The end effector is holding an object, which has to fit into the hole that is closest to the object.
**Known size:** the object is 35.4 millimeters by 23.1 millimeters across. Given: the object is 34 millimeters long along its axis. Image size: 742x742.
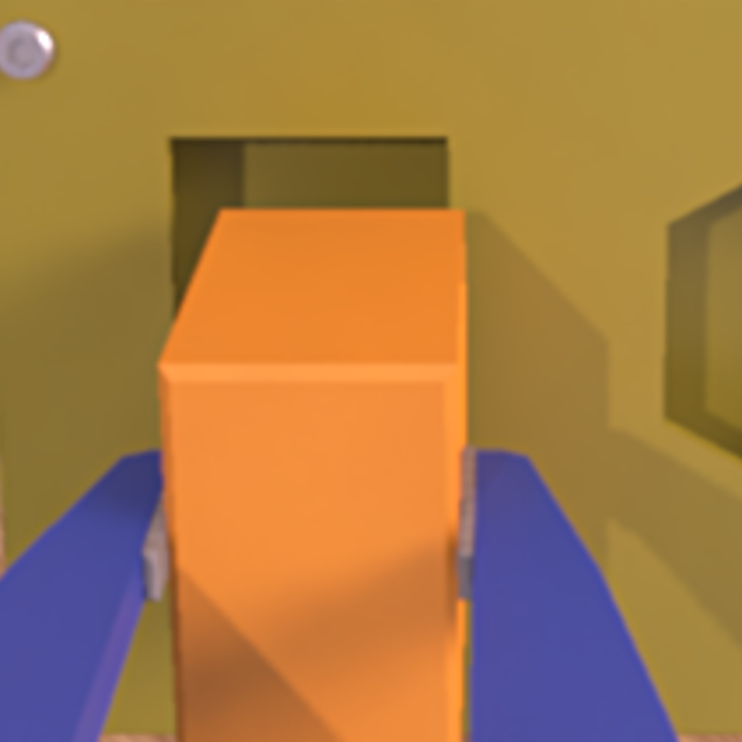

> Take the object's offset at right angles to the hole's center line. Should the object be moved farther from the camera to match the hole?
No
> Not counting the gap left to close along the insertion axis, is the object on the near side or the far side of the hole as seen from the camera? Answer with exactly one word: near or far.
far
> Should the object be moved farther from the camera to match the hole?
No
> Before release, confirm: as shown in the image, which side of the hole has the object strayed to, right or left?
Right
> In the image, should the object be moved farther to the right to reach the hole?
No
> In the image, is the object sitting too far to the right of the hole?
Yes
